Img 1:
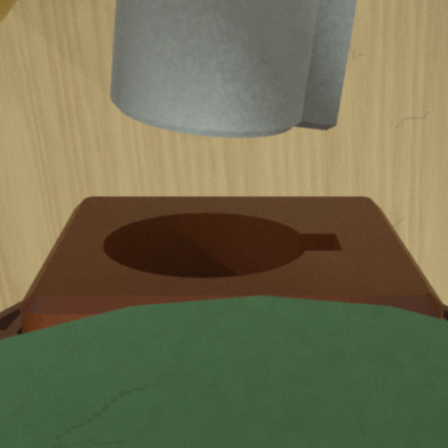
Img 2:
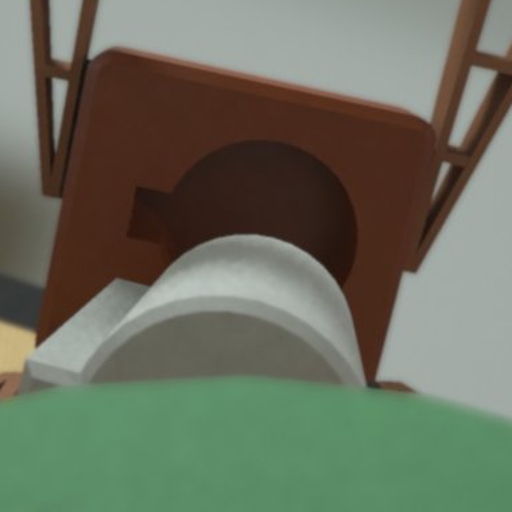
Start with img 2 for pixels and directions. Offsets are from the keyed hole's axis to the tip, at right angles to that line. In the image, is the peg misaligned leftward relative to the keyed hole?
Yes
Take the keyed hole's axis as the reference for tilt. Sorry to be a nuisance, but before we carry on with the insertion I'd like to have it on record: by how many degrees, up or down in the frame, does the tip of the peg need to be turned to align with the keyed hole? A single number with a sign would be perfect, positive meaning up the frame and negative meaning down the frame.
+5°
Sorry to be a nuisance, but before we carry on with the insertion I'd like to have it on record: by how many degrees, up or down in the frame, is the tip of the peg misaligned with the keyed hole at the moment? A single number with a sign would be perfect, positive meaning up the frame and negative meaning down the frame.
-5°
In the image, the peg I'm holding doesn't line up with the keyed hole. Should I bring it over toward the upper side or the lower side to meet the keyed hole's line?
upper
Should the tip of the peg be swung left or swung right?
It should be swung left.
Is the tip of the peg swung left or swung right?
It's swung right.
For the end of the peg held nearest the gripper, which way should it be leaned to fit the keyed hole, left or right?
right
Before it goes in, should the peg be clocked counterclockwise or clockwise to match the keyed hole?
counterclockwise
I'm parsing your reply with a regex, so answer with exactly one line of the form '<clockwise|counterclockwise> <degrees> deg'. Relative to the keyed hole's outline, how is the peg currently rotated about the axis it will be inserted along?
clockwise 2 deg
